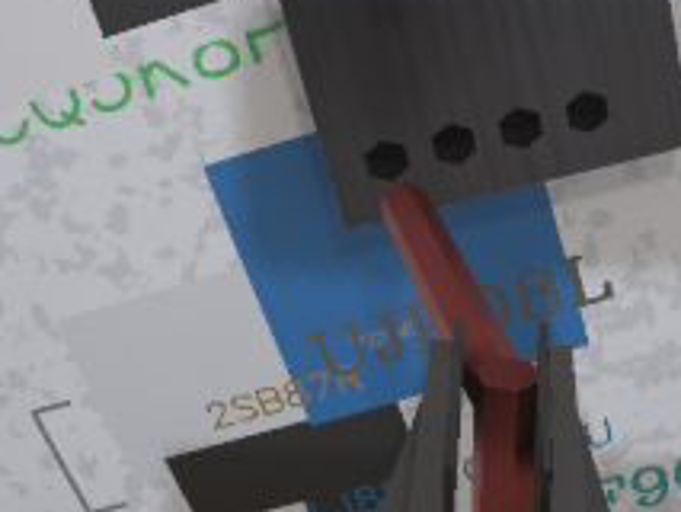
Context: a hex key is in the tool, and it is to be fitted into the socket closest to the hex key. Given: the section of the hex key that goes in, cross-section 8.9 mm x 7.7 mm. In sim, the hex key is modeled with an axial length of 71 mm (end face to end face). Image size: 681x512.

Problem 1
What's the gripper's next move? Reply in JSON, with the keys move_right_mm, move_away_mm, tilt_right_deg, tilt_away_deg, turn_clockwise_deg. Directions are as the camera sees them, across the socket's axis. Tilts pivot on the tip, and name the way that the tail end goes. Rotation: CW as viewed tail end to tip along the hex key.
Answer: {"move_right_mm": -2.0, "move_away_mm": 1.0, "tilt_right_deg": -9, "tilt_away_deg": 1, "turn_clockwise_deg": -14}
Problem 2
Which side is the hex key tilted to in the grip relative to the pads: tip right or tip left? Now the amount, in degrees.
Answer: 16° left
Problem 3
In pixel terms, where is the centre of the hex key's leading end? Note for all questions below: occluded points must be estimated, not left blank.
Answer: [403, 202]
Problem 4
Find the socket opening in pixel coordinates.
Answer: [387, 161]
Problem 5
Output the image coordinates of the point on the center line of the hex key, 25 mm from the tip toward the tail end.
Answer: [435, 264]
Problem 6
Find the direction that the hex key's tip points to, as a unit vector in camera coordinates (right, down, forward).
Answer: [-0.28, -0.37, 0.89]
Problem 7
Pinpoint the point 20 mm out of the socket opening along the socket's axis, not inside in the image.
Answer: [392, 207]
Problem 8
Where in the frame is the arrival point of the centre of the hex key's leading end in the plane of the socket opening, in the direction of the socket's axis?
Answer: [396, 155]
